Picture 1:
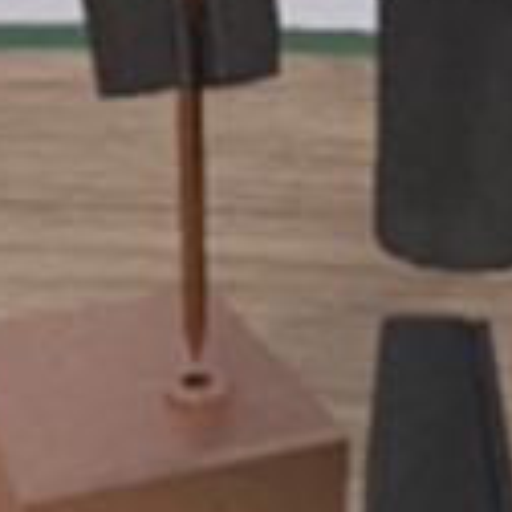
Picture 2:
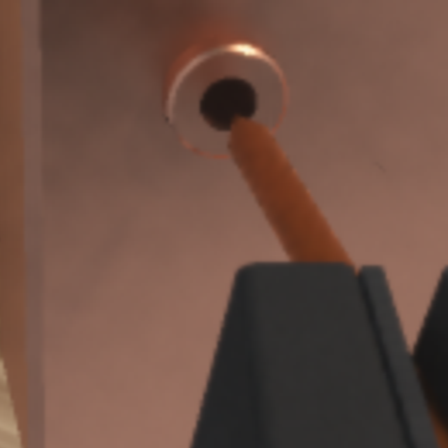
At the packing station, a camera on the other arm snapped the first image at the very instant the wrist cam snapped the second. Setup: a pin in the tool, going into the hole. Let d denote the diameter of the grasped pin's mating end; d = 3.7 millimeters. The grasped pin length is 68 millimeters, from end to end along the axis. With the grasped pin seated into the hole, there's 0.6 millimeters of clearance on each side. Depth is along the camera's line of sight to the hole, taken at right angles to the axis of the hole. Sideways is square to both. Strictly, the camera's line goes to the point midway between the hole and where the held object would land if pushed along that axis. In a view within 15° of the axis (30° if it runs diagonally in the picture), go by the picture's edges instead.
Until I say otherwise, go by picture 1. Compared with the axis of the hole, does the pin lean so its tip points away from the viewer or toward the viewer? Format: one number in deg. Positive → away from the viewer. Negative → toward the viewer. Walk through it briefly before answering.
If it were straight, the pin would be seen about 63° from end-on
It's seen about 63° from end-on
Its tail end leans 63 - 63 = 0°
Answer: 0

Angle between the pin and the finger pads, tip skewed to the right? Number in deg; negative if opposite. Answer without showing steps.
0

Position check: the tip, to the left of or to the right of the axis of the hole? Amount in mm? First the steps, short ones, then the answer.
Tip at [196, 362], hole at [196, 380]
Gap along the axis ≈ 2.9 mm
Pushed straight in, it lands at [196, 379]
Its miss has a component of 0.2 px to the left
Scale that way ≈ 6.74 px/mm
Offset = 0.2 / 6.74 = 0.0 mm
Answer: 0.0 mm
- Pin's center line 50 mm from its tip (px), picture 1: [188, 29]
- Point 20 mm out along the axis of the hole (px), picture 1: [193, 255]
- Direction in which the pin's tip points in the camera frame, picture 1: [0.01, 0.89, 0.46]
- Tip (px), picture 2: [235, 118]
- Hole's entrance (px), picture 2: [228, 104]
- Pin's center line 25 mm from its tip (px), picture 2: [311, 245]
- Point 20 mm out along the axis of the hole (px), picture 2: [285, 199]
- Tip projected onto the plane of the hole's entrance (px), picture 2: [228, 105]
